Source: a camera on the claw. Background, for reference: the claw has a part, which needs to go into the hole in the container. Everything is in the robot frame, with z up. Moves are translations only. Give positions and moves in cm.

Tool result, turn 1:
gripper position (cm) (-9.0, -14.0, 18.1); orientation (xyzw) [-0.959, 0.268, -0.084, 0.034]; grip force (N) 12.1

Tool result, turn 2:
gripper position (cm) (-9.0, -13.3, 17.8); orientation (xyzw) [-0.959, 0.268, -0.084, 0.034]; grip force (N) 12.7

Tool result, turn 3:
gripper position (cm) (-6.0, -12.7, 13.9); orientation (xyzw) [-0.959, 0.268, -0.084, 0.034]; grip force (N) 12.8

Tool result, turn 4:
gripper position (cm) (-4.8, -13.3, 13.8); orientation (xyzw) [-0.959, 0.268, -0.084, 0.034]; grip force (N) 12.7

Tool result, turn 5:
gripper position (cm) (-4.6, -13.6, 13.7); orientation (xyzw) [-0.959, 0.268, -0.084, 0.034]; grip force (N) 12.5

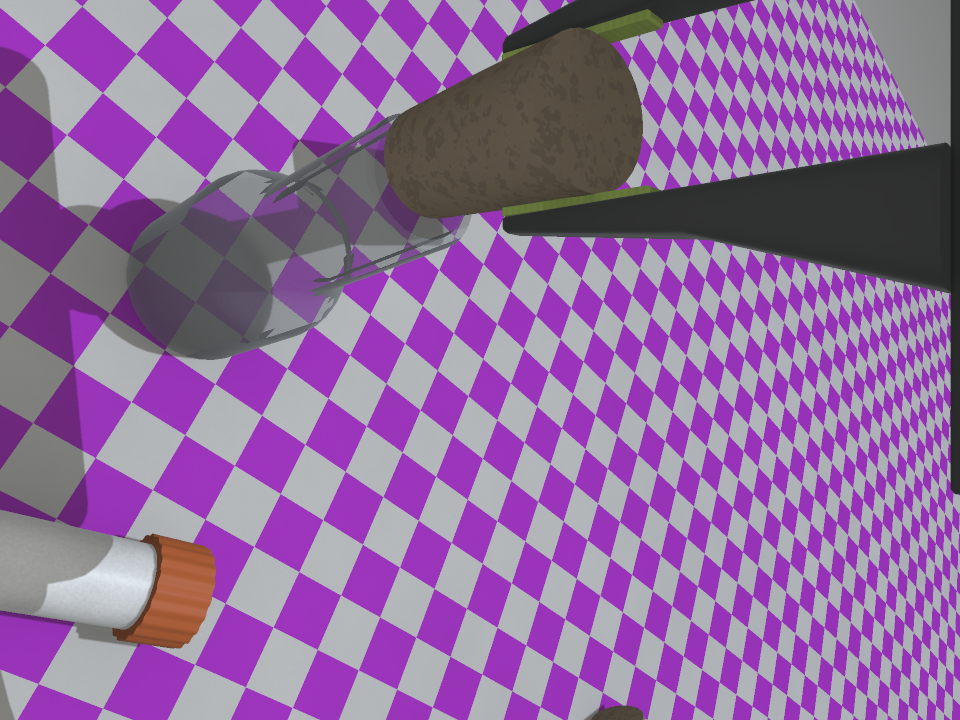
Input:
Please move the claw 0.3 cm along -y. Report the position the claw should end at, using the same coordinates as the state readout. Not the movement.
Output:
(-4.6, -13.9, 13.7)
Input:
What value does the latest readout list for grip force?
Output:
12.5 N
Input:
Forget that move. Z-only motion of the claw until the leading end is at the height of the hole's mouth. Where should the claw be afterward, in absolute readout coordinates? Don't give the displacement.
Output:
(-4.6, -13.6, 12.8)
